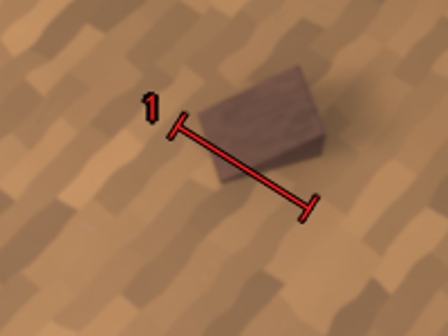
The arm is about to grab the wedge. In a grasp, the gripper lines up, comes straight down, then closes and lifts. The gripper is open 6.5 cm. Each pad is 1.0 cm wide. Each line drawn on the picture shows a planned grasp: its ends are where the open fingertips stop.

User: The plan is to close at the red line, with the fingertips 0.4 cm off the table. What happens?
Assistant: It slips out of the fingers as they lift.
